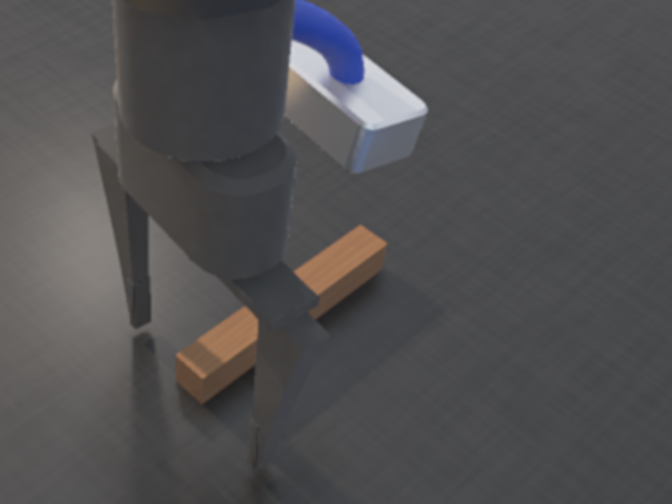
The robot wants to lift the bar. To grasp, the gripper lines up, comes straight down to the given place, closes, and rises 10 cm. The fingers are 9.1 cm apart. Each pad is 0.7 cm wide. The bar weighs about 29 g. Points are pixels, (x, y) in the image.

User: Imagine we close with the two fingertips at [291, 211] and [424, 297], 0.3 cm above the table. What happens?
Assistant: It's held firmly, and lifts cleanly.
